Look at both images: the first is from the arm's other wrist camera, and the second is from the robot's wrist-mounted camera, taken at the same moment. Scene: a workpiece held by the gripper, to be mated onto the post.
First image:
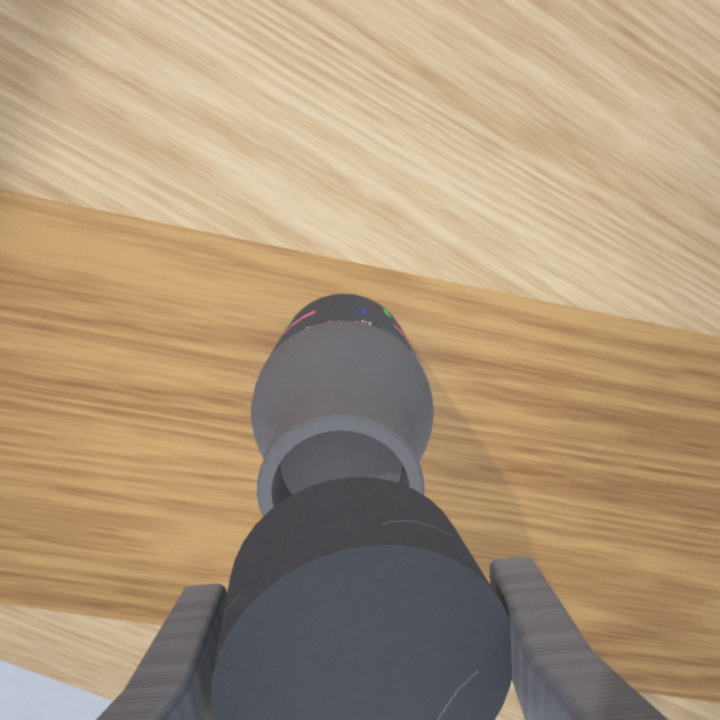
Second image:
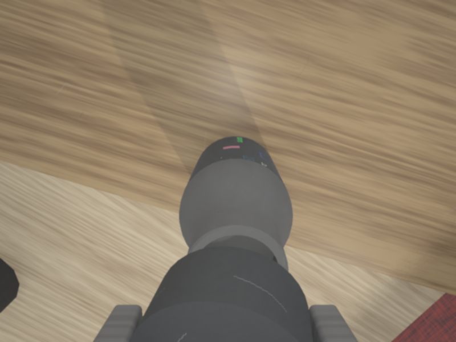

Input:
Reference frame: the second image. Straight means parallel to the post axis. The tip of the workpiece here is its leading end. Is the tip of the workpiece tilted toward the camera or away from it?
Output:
toward
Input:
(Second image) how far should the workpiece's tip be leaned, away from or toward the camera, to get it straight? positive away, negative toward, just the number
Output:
+2.4°
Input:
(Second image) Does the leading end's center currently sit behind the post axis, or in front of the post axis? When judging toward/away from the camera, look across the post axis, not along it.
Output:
in front
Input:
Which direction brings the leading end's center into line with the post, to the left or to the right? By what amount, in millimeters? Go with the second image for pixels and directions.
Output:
1.8 mm right
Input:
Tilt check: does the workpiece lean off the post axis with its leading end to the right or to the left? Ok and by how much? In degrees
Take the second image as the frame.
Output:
7.5 degrees right
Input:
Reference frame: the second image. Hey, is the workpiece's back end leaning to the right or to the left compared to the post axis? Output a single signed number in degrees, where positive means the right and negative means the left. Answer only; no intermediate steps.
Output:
-7.5
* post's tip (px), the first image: [340, 494]
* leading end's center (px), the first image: [351, 586]
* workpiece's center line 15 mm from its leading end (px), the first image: [363, 646]
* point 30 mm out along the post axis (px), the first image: [338, 581]
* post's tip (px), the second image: [236, 273]
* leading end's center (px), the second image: [231, 310]
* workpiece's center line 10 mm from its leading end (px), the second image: [226, 337]
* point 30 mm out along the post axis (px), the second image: [237, 333]
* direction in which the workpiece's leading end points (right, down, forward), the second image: [0.16, -0.33, 0.93]
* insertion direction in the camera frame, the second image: [0.03, -0.29, 0.96]
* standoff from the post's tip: 26.0 mm
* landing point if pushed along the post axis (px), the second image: [231, 262]
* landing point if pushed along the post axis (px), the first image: [350, 510]
